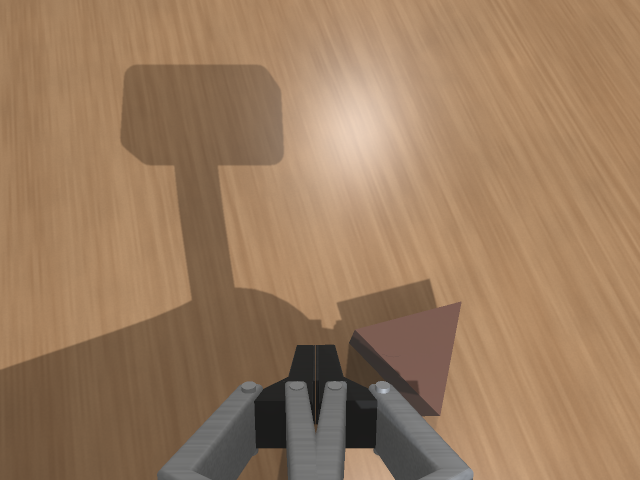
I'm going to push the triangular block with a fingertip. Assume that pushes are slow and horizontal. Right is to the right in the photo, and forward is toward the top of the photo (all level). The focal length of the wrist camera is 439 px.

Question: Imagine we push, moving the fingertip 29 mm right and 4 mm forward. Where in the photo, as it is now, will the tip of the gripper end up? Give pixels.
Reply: (389, 354)

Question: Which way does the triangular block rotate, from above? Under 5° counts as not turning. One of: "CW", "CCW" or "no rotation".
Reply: CW
